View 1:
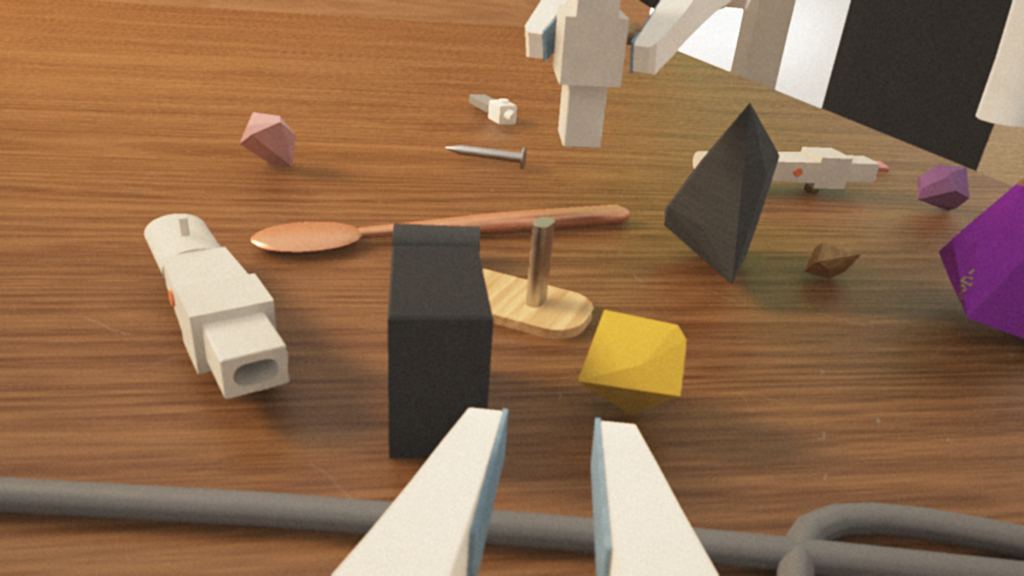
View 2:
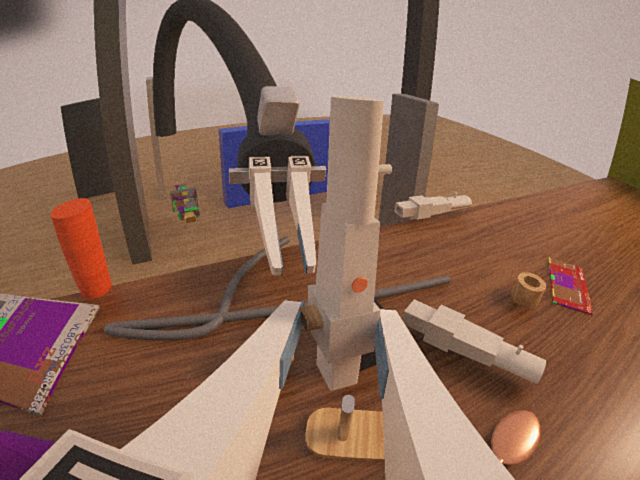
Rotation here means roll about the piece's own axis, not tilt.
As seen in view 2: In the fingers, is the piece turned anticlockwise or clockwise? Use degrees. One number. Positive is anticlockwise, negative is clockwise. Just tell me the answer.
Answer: +26.6
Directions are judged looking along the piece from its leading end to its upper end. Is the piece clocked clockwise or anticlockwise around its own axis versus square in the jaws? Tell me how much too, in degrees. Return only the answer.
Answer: clockwise, 26.6 deg
